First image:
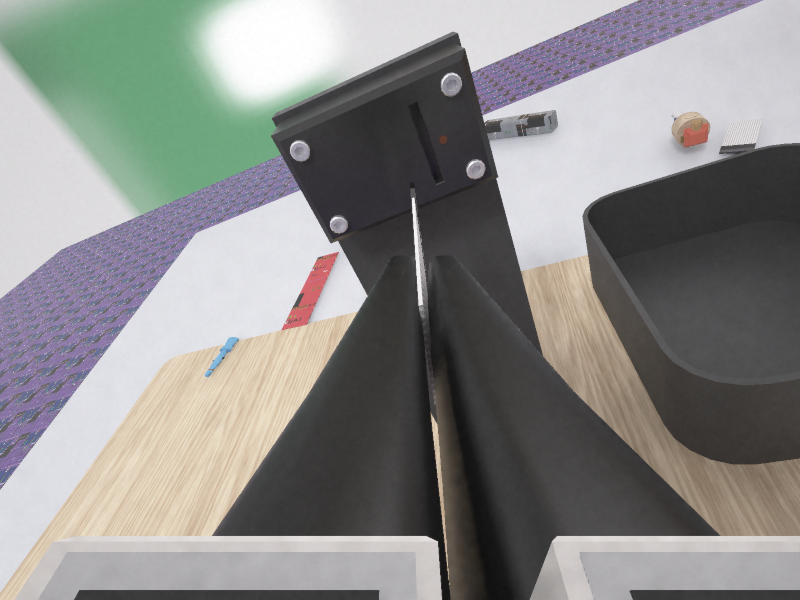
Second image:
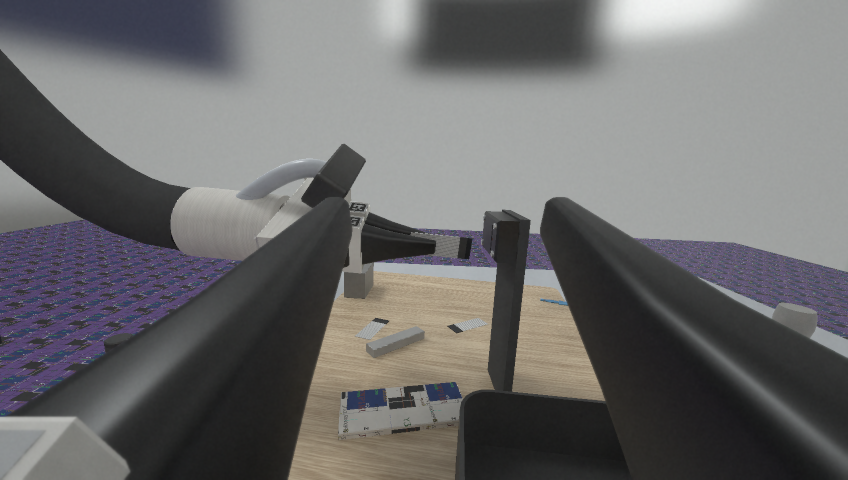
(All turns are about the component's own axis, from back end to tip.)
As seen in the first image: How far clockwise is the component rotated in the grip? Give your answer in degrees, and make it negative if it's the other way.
-8.9
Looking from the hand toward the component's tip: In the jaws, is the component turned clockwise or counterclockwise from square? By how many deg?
8.9 degrees counterclockwise
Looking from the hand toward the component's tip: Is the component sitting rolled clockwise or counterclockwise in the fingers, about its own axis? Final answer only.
Counterclockwise
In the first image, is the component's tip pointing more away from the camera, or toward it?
Away
